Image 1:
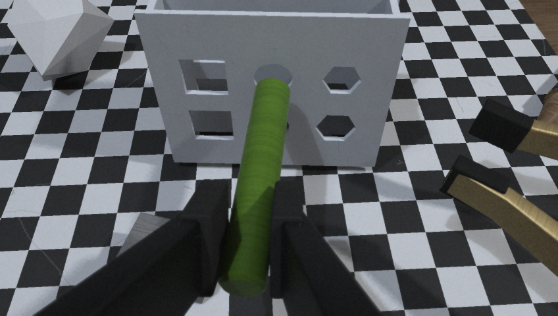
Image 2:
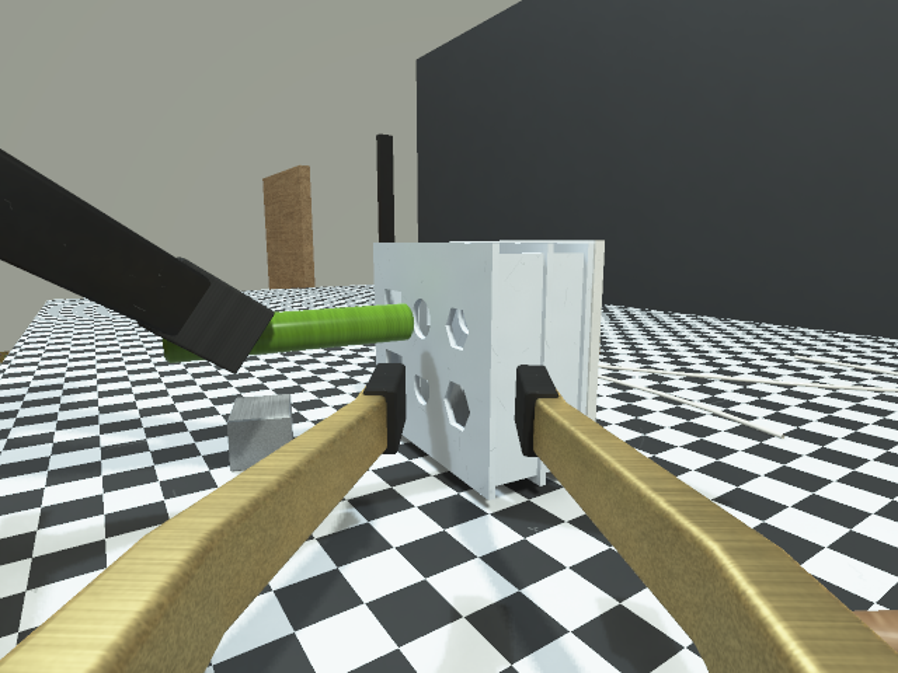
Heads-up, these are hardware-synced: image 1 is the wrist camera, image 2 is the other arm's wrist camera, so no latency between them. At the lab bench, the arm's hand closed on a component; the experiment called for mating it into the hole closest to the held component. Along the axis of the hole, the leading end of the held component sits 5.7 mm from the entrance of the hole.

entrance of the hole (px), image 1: (273, 79)
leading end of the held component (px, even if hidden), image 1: (273, 89)
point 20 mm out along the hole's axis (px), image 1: (271, 112)
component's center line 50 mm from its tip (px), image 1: (257, 186)
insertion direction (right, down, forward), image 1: [0.03, -0.76, 0.65]
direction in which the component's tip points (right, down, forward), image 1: [0.09, -0.77, 0.63]
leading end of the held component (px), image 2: (408, 321)
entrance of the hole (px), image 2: (421, 318)
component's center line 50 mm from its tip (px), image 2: (280, 332)
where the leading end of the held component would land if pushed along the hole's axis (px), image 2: (421, 320)
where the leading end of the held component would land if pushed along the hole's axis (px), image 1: (273, 80)
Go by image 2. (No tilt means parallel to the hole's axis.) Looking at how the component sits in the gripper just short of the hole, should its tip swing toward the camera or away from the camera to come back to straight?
Its tip should swing 4° away from the camera.
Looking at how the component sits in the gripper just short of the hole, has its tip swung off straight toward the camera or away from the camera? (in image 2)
Its tip has swung 4° toward the camera.
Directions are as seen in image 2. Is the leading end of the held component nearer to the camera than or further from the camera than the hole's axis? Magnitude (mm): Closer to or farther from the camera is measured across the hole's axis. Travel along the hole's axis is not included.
nearer, 0.1 mm
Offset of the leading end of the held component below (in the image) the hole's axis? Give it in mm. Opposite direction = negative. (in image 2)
0.7
